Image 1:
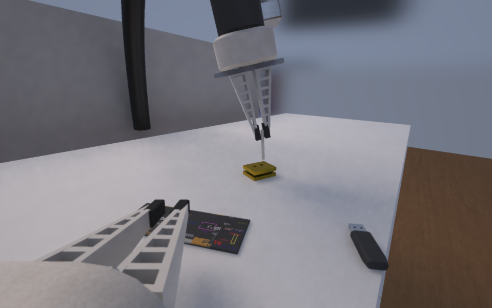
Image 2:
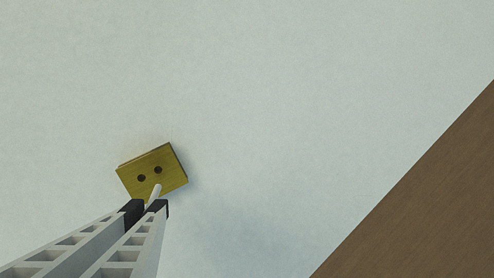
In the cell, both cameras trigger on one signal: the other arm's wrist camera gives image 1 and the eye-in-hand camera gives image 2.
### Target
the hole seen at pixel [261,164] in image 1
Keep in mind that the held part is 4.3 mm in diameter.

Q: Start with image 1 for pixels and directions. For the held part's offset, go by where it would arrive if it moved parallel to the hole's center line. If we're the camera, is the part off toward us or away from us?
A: toward us

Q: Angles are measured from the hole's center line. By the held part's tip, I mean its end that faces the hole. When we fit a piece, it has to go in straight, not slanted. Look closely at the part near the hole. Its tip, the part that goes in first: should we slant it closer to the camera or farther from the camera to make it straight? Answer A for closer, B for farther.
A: A

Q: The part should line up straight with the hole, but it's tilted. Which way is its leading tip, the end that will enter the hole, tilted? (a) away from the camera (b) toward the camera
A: a

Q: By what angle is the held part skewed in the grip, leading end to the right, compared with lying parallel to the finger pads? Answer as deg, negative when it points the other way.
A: -8.0

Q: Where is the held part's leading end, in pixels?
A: (263, 159)

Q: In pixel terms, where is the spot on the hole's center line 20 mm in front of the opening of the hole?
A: (262, 151)

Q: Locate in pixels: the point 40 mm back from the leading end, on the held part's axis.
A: (262, 131)

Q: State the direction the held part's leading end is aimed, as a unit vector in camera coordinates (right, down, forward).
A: [0.07, 0.92, 0.39]

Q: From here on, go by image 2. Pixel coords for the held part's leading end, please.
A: (158, 186)

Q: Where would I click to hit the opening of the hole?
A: (158, 169)

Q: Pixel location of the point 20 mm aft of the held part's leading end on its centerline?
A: (152, 201)

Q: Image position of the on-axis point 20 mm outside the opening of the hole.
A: (155, 179)

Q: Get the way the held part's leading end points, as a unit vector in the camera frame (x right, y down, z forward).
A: [-0.13, -0.26, 0.96]

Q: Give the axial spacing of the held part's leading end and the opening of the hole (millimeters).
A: 11.6 mm

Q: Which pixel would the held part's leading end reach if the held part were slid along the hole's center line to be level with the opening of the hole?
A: (159, 181)

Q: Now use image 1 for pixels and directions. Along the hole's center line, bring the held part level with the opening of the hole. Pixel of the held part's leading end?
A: (262, 166)

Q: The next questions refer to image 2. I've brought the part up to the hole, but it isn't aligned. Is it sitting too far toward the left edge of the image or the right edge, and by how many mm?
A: The right edge, 2.5 mm

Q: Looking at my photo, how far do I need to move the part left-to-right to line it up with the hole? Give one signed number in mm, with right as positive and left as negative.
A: -2.5 mm

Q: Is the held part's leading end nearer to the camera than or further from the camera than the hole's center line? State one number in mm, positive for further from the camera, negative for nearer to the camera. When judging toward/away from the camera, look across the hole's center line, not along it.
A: 7.4

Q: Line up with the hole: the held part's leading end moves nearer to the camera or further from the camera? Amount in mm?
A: nearer, 7.4 mm
